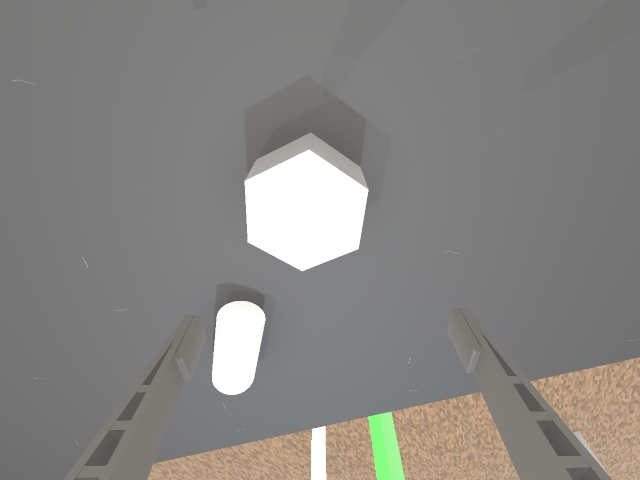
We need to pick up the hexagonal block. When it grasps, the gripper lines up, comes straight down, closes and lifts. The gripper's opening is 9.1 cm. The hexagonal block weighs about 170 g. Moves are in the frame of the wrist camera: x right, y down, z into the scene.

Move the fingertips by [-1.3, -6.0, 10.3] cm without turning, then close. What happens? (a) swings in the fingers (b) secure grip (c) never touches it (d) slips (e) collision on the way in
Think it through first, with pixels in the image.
Open fingertips: [240, 200] and [369, 196]
Their height above the table: 1.0 cm
Way in: clear.
The fingers overlap it by 3.2 cm from their tips.
Width at the pads: 7.2 cm
Once gripped, the pads press on it about 5° from head-on.
Weight: about 170 g
Center of mass: [306, 203], 0.2 cm horizontally from the middle of where it's gripped
The pads can hold that.
Answer: b

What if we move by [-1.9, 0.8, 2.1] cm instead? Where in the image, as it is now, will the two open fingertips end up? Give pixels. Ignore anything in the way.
[177, 331] and [384, 325]

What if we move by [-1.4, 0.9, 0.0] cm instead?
[166, 350] and [411, 344]

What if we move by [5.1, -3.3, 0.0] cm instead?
[341, 236] and [588, 228]
